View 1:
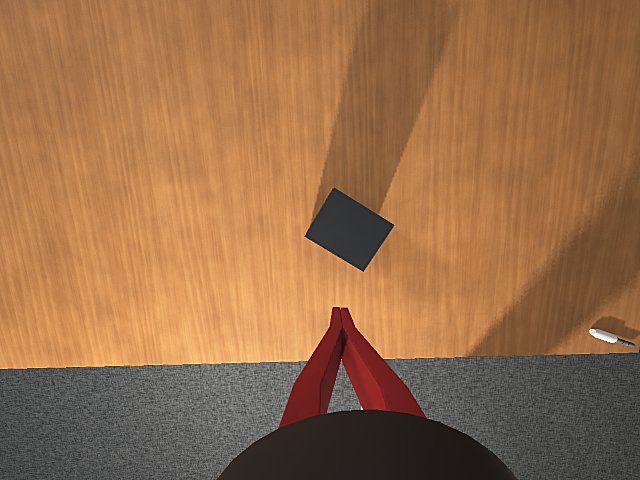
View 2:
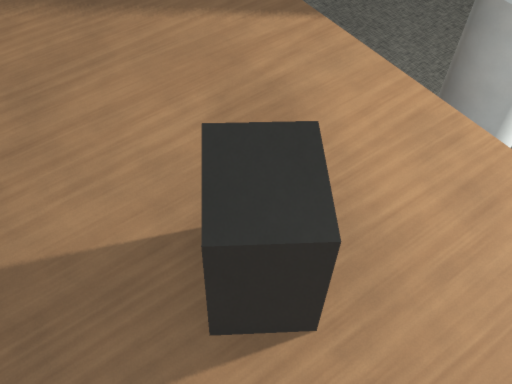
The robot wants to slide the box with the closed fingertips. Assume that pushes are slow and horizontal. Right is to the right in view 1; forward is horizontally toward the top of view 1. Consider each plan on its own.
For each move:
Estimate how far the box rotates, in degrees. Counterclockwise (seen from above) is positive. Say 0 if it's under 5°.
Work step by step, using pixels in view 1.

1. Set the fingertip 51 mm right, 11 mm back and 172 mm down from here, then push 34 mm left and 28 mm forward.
Center of mass: (345, 225)
Path: (373, 263) to (346, 240)
Looking along the push, its line passes 15 mm left of the center of mass.
Pushing on the left turns it clockwise.
Answer: -32

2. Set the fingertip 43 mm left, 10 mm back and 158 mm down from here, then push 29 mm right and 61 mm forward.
Center of mass: (345, 225)
Path: (296, 265) to (320, 214)
Looking along the push, its line passes 31 mm left of the center of mass.
Pushing on the left turns it clockwise.
Answer: -41
